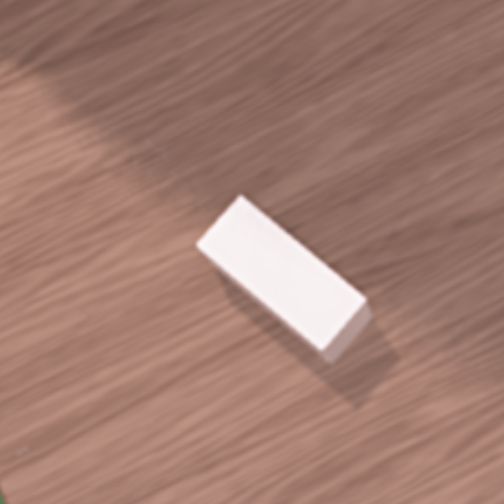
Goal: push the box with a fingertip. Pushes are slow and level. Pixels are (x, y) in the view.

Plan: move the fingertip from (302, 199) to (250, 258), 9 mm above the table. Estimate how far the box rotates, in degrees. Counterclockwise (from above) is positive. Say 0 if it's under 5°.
39
